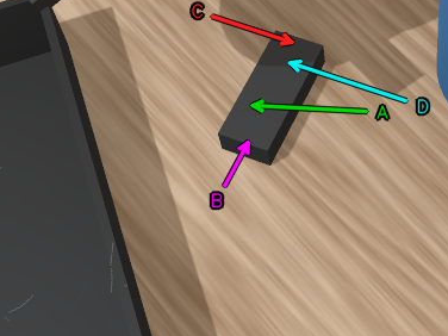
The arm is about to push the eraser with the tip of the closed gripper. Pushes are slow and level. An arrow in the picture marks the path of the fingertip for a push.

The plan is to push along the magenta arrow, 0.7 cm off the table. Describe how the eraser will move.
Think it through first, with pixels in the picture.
The push goes from (224, 185) to (248, 142).
In the picture, it goes mostly up.
The center of mass is at (273, 96).
The push's line passes through the center of mass.
Pushing up, through the center of mass, slides it with almost no turn.
Answer: It slides along with almost no turn.
